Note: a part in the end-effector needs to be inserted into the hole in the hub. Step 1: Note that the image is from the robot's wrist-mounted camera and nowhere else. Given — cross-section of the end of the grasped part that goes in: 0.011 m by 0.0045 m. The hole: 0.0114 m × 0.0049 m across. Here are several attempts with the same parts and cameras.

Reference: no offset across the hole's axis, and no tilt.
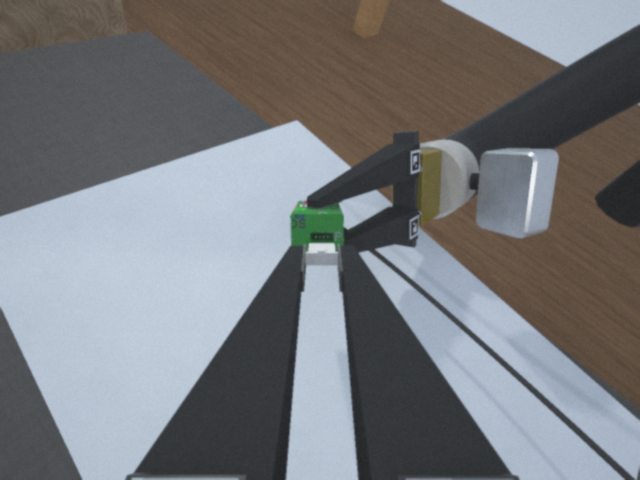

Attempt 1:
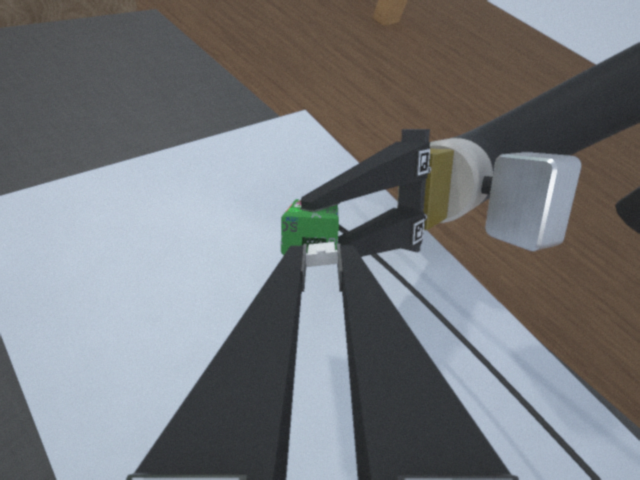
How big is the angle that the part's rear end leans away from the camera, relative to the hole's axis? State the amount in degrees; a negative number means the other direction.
-2

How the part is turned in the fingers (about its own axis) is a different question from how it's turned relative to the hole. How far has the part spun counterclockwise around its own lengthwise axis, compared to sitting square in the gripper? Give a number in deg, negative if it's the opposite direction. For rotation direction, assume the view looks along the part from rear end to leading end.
6

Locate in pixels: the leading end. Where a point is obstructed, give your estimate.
(321, 248)

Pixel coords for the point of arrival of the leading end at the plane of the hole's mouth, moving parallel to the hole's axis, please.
(322, 243)

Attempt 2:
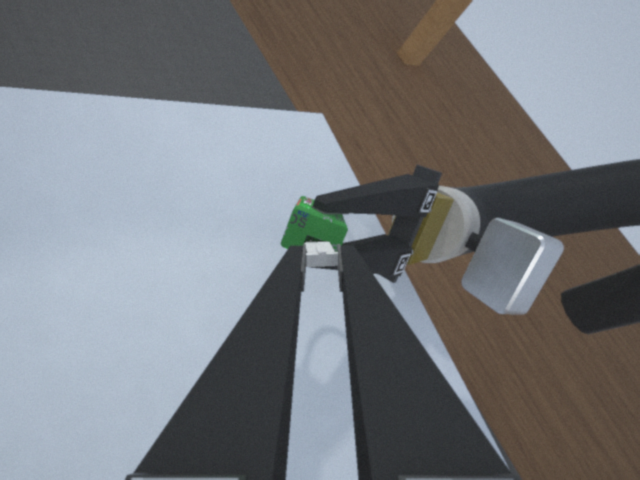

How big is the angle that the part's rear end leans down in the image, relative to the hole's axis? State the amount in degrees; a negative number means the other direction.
3

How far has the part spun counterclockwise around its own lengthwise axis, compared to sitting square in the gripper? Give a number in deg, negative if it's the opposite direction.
0

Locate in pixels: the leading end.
(316, 247)

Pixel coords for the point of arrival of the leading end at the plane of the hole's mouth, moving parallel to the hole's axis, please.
(317, 243)

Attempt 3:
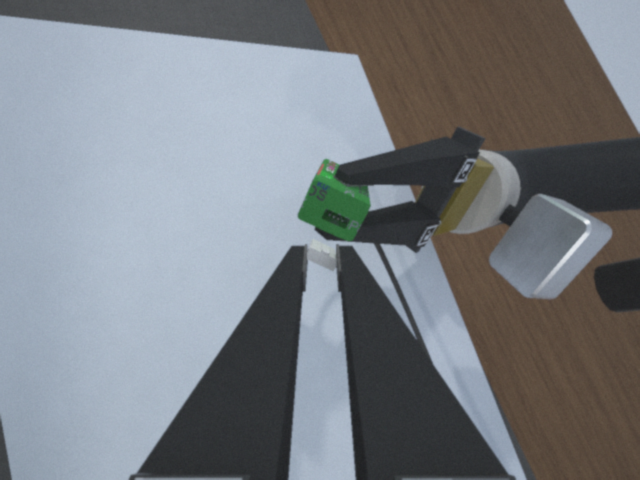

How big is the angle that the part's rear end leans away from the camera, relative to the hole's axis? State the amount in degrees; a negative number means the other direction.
-10

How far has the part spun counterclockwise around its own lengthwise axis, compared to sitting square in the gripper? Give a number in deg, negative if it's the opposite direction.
-26

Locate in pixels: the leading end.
(321, 248)

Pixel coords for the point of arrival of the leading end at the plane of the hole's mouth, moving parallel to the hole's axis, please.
(322, 247)

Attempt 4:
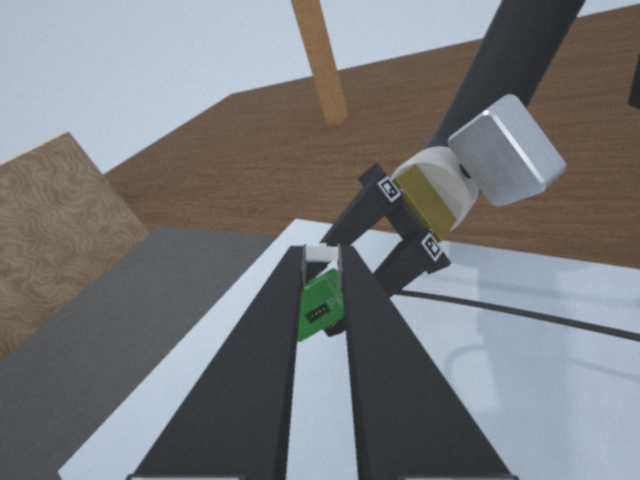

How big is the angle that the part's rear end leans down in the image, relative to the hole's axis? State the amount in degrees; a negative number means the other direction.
-8

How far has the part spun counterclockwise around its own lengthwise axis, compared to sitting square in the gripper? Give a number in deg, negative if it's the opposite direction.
-1

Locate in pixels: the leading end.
(318, 256)

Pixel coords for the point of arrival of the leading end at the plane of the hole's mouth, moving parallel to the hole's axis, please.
(319, 255)

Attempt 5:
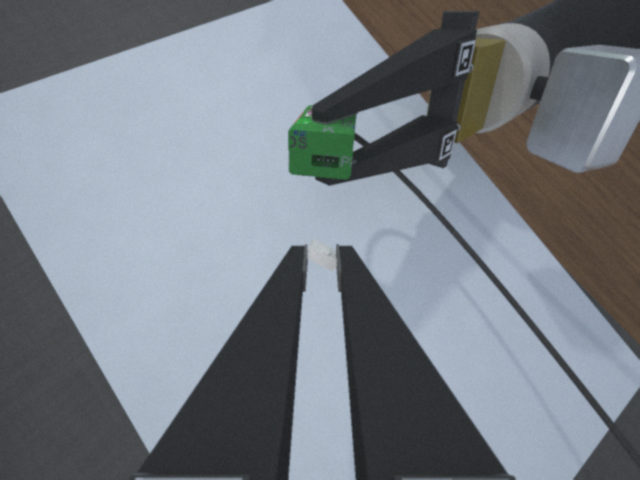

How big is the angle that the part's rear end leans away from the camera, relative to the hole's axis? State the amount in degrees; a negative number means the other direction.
-19

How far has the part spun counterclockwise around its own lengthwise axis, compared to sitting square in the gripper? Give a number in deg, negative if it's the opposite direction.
-27

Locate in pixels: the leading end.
(321, 248)

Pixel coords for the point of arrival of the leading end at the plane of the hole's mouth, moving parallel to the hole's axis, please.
(324, 234)

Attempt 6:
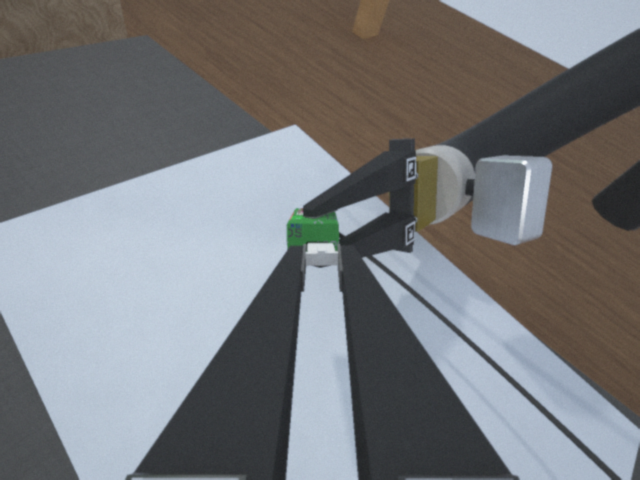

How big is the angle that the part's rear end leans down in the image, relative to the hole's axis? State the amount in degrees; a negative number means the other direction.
0

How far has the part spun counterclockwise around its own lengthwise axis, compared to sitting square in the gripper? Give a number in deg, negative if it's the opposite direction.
0

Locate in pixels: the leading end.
(320, 248)

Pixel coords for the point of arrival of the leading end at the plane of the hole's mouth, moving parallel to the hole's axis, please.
(320, 236)

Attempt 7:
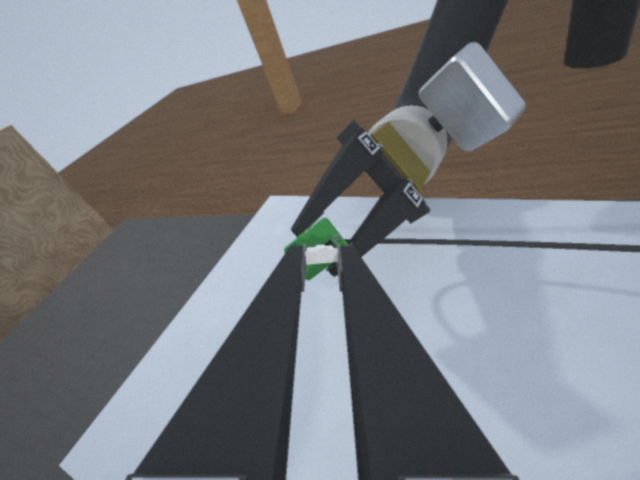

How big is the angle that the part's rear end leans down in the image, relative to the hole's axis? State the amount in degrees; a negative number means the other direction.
2

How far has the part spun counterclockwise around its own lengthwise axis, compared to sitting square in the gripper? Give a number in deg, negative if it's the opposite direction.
5

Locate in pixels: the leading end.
(319, 251)

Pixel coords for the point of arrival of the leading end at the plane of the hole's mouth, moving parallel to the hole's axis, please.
(320, 249)
